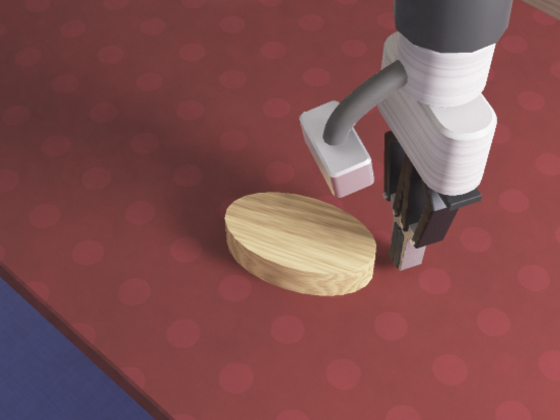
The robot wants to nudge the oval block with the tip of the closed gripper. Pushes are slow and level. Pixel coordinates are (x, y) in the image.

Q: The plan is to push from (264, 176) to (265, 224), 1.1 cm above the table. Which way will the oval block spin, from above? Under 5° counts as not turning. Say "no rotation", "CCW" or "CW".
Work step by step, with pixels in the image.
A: In the image, it goes mostly down.
The center of mass is at (299, 243).
The push's line passes left of the center of mass.
Pushing down, left of the center of mass, turns it counterclockwise.
Answer: CCW
